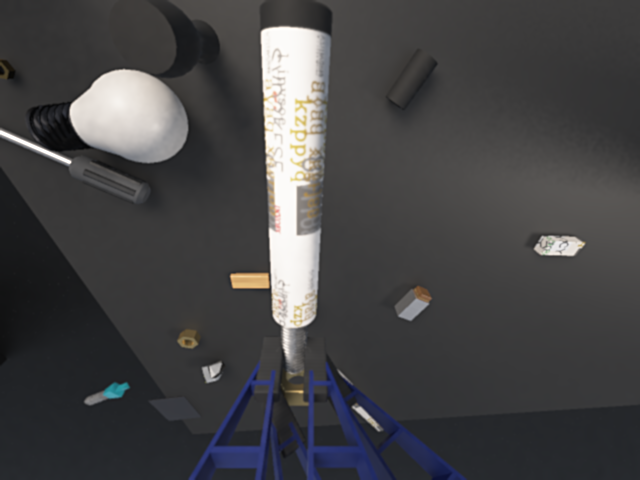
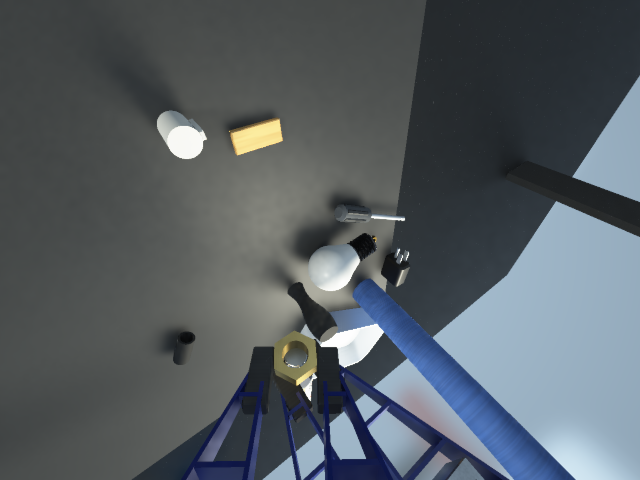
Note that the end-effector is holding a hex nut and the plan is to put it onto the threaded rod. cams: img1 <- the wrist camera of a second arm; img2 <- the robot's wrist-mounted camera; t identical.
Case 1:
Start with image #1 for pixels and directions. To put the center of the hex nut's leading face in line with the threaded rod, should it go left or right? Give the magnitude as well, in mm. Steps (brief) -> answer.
Leading end at [297, 373], threaded rod at [294, 364]
Gap along the axis ≈ 2.3 mm
Pushed straight on, it lands at [298, 369]
Its miss has a component of 3.8 px right
Scale that way ≈ 2.04 px/mm
Offset = 3.8 / 2.04 = 1.9 mm
Answer: Left, 1.9 mm
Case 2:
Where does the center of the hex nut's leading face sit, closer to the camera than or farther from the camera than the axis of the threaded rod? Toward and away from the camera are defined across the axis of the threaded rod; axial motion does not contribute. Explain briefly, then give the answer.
Image #1: leading end at [297, 373], threaded rod at [294, 364]
Image #2: leading end at [295, 360], threaded rod at [295, 354]
Let g be the gap along the axis, d the offset away from image #1's camera, and s the offset to the right in image #1
s ≈ 1.9 mm
In image #1 it looks 4.0 mm out along the axis: 0.62 g - 0.79 d + 0.01 s = 4.0
In image #2 it looks -2.9 mm out along the axis: 0.3 g + 0.86 d - 0.41 s = -2.9
Solving: g = 2.3 mm, d = -3.3 mm
Answer: Closer
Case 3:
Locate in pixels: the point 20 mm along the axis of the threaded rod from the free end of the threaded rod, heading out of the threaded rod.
[294, 389]
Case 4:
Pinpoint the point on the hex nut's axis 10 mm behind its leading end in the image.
[297, 386]
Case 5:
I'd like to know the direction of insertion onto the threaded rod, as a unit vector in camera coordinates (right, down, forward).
[0.05, -0.89, -0.46]
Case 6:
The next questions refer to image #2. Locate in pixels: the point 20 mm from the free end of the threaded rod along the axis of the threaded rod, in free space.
[294, 339]
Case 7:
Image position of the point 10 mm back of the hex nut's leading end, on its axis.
[295, 354]
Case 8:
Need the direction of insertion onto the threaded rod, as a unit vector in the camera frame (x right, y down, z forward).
[-0.05, 0.65, 0.76]
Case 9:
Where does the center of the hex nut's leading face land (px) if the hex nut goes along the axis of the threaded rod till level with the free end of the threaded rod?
[295, 362]
